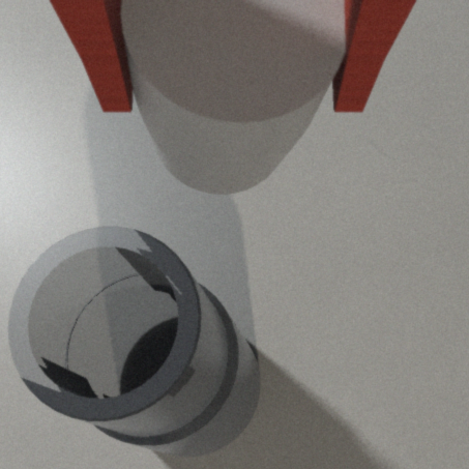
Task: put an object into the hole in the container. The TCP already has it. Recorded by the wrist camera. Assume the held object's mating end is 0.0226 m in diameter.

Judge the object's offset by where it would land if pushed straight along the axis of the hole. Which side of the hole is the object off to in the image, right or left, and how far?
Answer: Right, 20 mm

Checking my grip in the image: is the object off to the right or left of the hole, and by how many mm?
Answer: Right, 20 mm

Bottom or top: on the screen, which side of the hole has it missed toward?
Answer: top

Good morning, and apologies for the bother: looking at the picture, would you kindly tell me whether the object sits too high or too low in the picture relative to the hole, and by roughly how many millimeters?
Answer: Too high, by 23 mm

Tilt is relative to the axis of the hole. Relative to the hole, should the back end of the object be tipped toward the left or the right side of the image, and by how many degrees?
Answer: Toward the left side, 13 degrees

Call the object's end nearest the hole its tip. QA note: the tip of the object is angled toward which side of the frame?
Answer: Left

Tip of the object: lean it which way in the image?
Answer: Right
